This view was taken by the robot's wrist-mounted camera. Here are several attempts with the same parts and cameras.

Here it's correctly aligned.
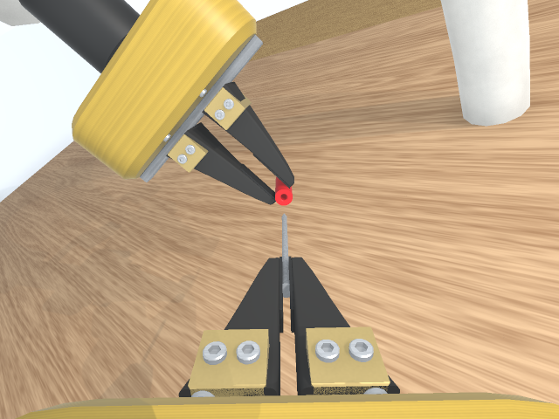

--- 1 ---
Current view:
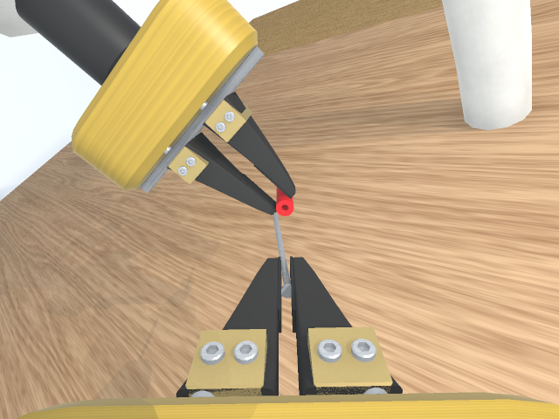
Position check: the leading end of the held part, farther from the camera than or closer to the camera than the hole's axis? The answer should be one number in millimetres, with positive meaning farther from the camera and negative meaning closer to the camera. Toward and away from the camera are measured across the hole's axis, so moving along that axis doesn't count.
-7.1
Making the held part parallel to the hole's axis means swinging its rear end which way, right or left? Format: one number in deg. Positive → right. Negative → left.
-5.2
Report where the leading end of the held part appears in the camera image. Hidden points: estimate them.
(274, 212)
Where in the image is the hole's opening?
(284, 208)
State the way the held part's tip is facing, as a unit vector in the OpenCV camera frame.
[-0.09, -0.42, 0.90]

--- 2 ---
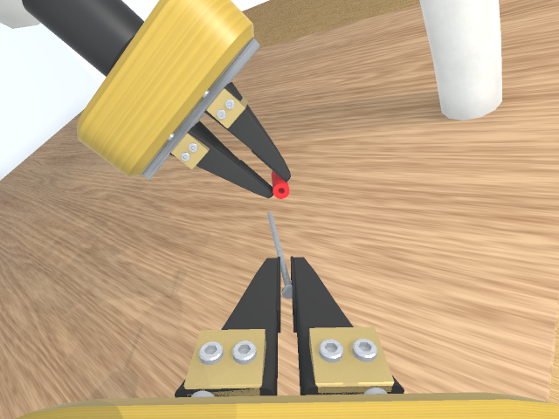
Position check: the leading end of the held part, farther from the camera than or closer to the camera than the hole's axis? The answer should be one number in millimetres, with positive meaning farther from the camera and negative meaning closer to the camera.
-4.8
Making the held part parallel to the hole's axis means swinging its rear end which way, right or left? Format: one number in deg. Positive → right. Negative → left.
-4.8
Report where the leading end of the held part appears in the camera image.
(269, 211)
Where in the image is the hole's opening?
(281, 191)
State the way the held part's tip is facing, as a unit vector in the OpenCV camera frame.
[-0.14, -0.44, 0.88]

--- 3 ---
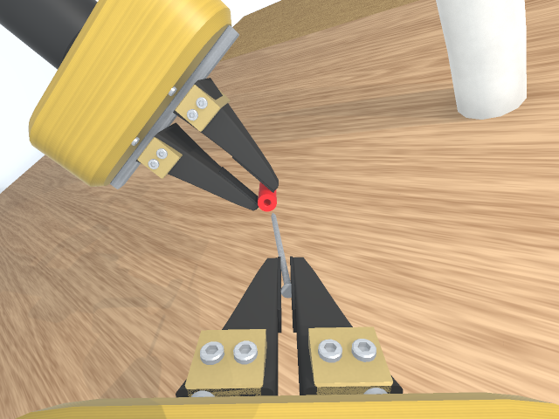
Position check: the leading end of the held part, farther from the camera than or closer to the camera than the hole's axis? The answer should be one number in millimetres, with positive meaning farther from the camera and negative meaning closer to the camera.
2.1
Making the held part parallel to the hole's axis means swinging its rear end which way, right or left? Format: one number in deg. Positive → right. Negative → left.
-5.1
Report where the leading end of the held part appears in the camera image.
(272, 213)
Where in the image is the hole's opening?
(267, 203)
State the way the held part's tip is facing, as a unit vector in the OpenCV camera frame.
[-0.11, -0.42, 0.90]

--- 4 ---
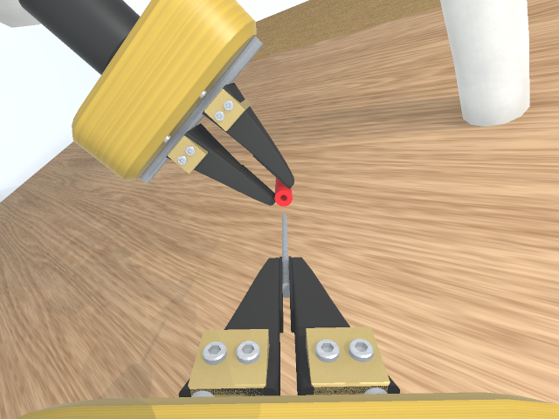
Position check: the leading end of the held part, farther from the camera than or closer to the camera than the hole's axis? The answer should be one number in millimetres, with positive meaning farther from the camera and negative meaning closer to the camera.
-0.7
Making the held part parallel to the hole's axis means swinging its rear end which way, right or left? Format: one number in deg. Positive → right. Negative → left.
0.0
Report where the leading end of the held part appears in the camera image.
(284, 213)
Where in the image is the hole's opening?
(283, 198)
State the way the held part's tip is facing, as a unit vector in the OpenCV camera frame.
[0.00, -0.41, 0.91]

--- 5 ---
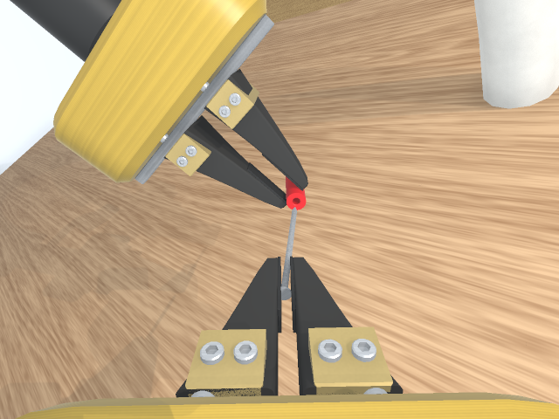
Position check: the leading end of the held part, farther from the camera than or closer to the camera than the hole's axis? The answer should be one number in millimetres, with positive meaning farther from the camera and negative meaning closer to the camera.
0.9
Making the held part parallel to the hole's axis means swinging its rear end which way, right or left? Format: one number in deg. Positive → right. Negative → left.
6.0
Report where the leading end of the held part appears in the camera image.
(295, 207)
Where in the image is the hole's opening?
(296, 201)
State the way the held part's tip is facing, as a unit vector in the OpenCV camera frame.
[0.10, -0.49, 0.87]

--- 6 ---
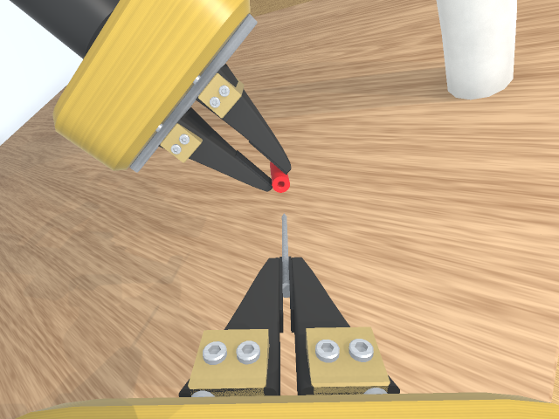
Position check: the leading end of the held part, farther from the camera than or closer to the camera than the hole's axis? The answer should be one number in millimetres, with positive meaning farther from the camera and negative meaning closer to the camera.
5.9
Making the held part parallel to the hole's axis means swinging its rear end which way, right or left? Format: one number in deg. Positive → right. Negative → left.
3.3
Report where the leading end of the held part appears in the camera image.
(284, 213)
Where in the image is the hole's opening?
(281, 184)
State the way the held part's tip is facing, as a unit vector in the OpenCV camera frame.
[0.00, -0.41, 0.91]

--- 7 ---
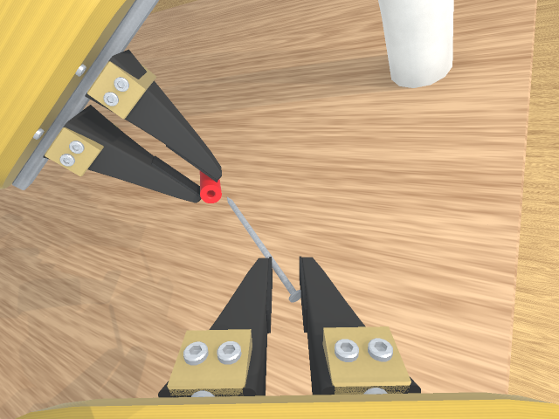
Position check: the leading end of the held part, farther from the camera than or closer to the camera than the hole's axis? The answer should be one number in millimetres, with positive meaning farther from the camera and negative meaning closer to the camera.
-0.4
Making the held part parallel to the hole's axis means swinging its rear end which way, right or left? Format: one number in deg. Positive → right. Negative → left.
-17.7
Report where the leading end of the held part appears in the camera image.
(227, 197)
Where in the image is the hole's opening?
(211, 194)
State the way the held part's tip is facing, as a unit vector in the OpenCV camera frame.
[-0.50, -0.59, 0.63]
